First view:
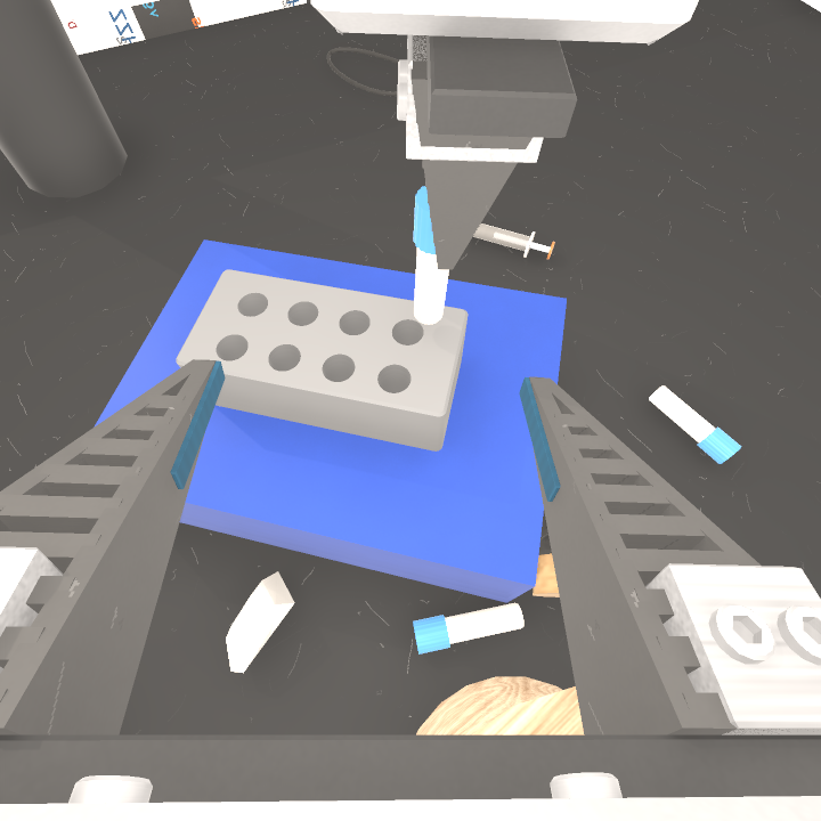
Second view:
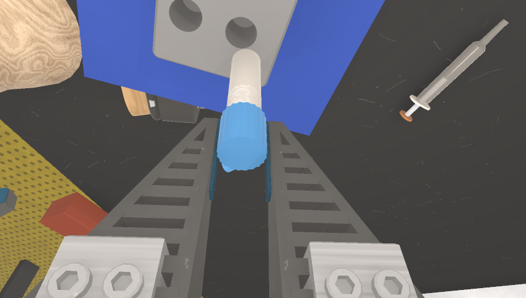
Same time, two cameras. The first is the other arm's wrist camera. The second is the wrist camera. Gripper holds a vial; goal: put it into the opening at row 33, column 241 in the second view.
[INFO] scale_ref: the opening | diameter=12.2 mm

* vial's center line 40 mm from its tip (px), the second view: (243, 132)
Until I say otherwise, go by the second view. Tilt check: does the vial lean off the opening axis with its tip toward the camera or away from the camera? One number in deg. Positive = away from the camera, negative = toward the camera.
-3
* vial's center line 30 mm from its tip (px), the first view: (434, 250)
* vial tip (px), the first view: (428, 314)
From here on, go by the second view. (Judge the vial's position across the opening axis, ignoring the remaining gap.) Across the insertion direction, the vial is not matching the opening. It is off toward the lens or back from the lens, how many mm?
Back from the lens, 7.4 mm.
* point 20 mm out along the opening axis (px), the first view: (406, 297)
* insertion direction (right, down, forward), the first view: [0.03, 0.45, 0.89]
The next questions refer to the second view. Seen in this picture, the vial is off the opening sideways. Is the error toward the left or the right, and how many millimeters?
Toward the right, 3.6 mm
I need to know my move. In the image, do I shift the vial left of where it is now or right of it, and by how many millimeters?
Left of it, 3.6 mm
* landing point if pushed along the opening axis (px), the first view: (427, 326)
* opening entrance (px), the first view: (407, 332)
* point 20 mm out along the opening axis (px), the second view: (236, 57)
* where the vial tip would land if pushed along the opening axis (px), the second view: (247, 52)
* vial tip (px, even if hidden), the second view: (246, 61)
